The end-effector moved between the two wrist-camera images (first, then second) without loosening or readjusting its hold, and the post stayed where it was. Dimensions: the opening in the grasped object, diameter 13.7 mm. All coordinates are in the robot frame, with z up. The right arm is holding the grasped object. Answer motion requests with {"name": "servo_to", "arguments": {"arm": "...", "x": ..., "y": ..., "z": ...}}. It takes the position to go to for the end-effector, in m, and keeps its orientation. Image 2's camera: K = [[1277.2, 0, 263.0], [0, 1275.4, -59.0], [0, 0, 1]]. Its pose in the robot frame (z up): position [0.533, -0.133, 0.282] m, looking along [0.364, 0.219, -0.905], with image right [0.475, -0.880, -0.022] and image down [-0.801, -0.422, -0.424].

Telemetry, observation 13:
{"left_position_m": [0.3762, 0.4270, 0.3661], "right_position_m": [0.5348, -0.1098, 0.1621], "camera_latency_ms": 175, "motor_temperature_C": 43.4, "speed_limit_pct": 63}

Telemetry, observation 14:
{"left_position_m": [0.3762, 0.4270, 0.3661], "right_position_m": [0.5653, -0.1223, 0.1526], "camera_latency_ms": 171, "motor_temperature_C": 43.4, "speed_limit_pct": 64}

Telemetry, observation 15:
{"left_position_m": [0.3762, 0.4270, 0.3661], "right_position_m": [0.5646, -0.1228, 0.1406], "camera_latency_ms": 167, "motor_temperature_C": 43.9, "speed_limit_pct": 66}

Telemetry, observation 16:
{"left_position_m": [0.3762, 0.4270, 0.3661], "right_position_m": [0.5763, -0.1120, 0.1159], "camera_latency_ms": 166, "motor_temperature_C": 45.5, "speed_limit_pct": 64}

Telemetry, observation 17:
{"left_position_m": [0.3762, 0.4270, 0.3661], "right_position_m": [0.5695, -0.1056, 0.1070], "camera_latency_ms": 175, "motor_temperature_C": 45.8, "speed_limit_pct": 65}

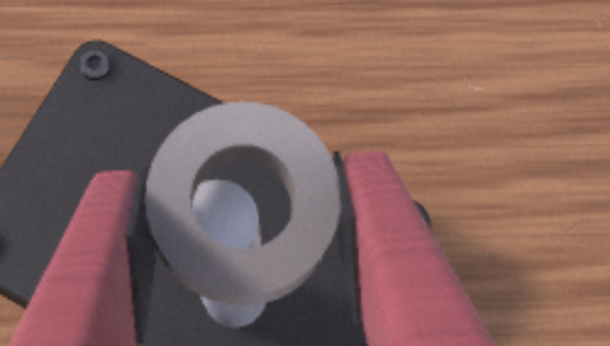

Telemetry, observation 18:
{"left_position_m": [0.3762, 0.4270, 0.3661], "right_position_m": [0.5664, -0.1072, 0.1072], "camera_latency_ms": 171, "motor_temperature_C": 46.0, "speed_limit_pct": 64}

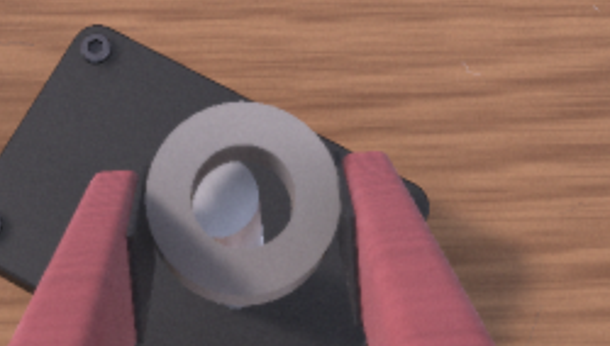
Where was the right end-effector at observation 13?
[0.5348, -0.1098, 0.1621]
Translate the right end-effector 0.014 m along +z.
{"name": "servo_to", "arguments": {"arm": "right", "x": 0.5664, "y": -0.1072, "z": 0.1212}}
